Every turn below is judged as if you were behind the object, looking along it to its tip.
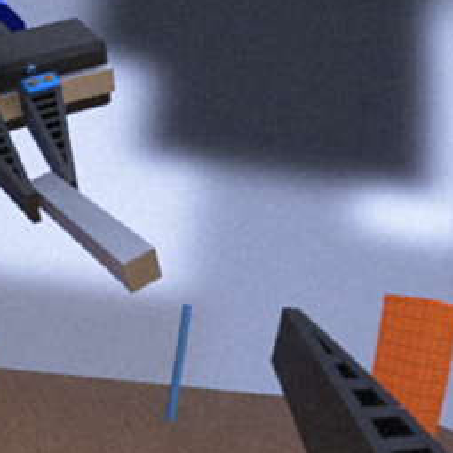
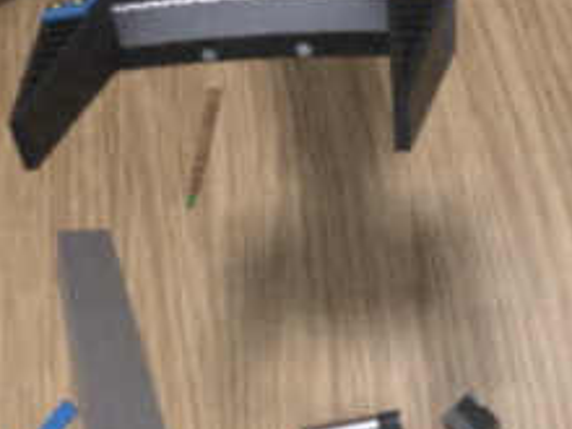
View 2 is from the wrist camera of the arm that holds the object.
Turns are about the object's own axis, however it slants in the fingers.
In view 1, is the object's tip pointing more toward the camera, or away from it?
toward
